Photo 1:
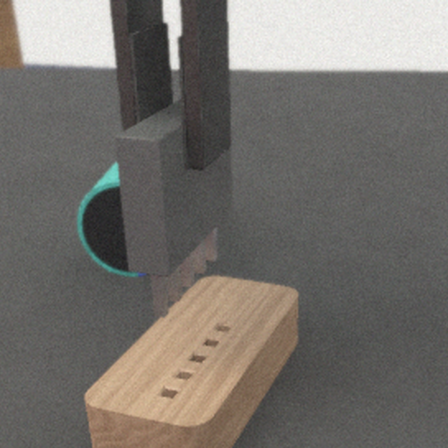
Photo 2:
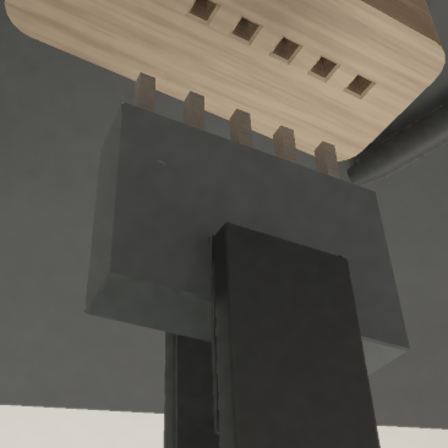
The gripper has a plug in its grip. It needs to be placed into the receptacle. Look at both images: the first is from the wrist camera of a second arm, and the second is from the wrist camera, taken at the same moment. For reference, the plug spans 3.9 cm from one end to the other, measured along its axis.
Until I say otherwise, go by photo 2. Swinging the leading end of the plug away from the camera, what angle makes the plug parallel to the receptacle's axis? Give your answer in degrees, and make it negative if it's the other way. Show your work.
If it were straight, the plug would be seen about 41° from end-on
It's seen about 41° from end-on
Its back end leans 41 - 41 = 0°
Answer: 0

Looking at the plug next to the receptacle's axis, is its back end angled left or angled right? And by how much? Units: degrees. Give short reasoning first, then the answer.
Leading end at (239, 116)
20 mm back along its center line: (246, 213)
If it were straight, that would be at (246, 213)
The difference has a component of 0.0 px left
At about 7.18 px/mm, that's 0.0 / 7.18 = 0.0 mm
Its back end leans asin(0.0 / 20) = 0° that way
Answer: 0°

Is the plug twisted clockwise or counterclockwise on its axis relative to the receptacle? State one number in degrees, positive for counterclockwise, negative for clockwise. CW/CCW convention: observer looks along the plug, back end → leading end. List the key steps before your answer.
Across its leading end, its midline runs from (137, 78) to (330, 150)
Matched to the receptacle, that would run from (139, 73) to (327, 153)
So it's rolled about 3° counterclockwise
Answer: 3

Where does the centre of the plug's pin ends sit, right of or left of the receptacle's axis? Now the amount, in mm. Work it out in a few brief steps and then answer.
Leading end at (239, 116), receptacle at (285, 50)
Gap along the axis ≈ 15.2 mm
Pushed straight in, it lands at (235, 55)
Its miss has a component of 50.8 px left
Scale that way ≈ 5.98 px/mm
Offset = 50.8 / 5.98 = 8.5 mm
Answer: Left, 8.5 mm

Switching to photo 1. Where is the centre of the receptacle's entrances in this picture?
(197, 357)

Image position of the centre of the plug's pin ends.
(188, 284)

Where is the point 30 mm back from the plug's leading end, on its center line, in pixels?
(180, 157)

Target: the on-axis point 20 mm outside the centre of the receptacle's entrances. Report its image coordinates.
(193, 281)

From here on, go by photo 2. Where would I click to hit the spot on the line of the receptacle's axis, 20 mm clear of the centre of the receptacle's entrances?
(297, 133)

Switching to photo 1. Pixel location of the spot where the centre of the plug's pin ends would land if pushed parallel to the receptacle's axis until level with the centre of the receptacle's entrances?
(191, 340)
